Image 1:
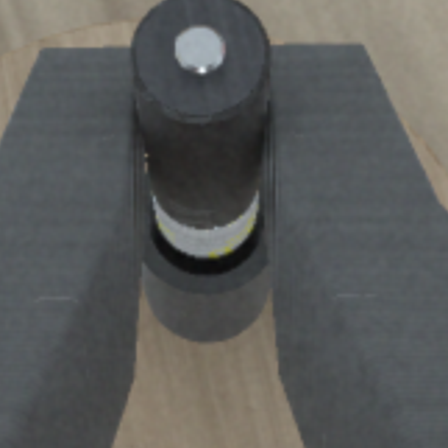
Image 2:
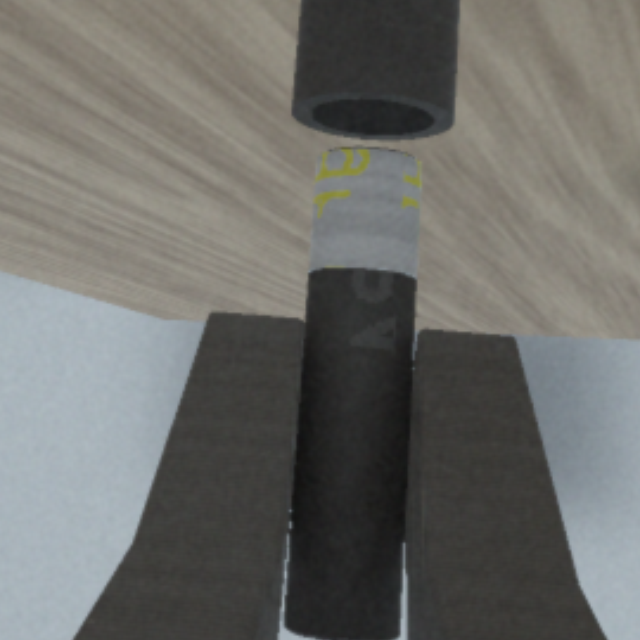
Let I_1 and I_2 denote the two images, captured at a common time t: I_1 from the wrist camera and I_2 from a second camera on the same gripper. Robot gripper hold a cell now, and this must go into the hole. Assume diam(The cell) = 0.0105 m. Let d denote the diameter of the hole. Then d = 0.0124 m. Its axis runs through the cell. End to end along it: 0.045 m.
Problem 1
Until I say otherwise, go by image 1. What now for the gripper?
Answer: It's lined up and straight, so push it straight in.
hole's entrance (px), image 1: x=206, y=218
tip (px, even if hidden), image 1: x=206, y=207
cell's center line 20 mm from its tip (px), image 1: x=203, y=150
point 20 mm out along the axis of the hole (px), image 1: x=205, y=163
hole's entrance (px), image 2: x=372, y=118
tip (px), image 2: x=369, y=159
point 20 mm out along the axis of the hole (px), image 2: x=358, y=318
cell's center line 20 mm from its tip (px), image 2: x=357, y=363
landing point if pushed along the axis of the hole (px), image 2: x=372, y=118
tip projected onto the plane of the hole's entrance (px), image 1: x=206, y=217
